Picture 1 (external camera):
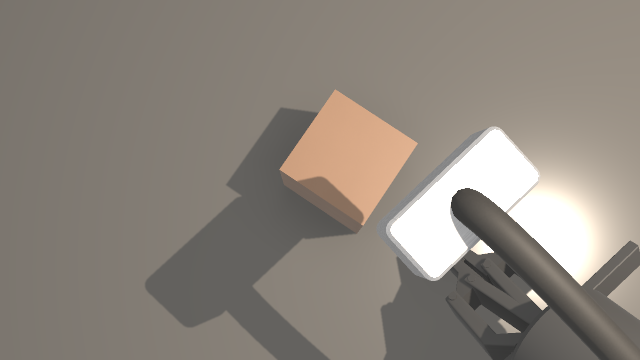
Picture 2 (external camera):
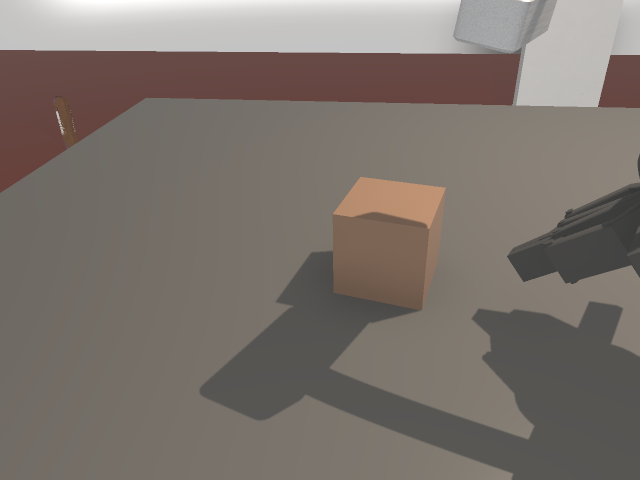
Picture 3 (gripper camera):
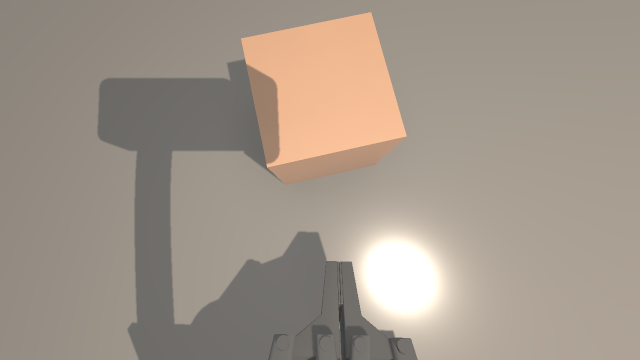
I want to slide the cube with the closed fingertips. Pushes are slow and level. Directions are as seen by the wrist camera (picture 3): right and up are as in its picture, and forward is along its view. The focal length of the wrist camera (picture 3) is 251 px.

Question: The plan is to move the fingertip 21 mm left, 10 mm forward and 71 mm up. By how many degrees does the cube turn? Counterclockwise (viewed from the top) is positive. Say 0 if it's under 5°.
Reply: -24

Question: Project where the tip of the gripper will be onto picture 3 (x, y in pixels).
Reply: (296, 129)

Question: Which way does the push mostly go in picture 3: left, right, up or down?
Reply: up

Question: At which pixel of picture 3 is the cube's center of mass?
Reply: (320, 113)

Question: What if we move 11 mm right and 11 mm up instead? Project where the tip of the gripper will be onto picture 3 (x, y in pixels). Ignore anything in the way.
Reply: (360, 249)

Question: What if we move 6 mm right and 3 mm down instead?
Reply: (350, 278)

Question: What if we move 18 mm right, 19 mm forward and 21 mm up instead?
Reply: (367, 221)
